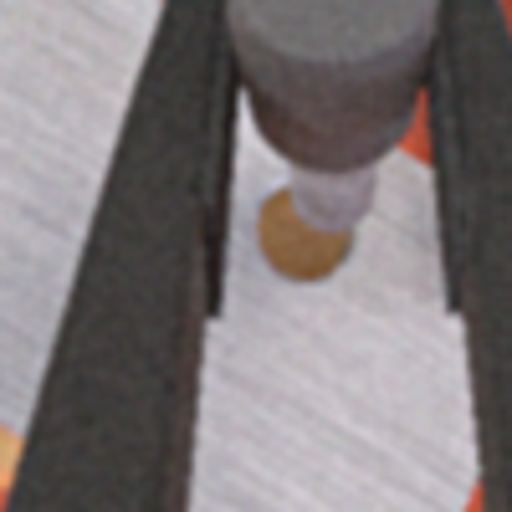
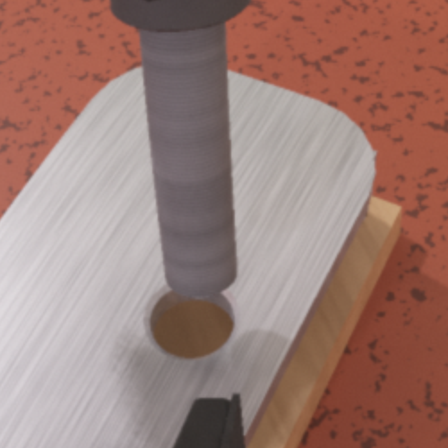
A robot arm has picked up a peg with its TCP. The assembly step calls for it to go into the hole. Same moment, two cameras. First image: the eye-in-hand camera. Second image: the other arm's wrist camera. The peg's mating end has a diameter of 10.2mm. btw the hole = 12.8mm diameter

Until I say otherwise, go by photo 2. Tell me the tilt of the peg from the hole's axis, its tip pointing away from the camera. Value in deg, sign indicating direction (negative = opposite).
-17
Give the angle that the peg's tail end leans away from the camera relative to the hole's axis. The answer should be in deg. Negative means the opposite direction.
17
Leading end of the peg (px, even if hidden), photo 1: (333, 190)
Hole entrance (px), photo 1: (308, 227)
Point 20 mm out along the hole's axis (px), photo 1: (357, 190)
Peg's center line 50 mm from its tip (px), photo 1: (332, 59)
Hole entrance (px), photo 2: (191, 317)
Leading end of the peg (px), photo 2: (201, 277)
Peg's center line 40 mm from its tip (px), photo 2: (181, 11)
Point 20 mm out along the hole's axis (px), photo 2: (180, 238)
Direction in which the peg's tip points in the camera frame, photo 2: [-0.07, 0.71, 0.70]
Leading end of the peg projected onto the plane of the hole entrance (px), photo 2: (206, 317)
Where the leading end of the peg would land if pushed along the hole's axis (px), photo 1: (309, 210)
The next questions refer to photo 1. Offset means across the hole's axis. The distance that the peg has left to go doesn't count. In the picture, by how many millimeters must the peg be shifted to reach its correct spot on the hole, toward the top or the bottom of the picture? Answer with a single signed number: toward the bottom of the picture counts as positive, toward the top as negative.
+2 mm
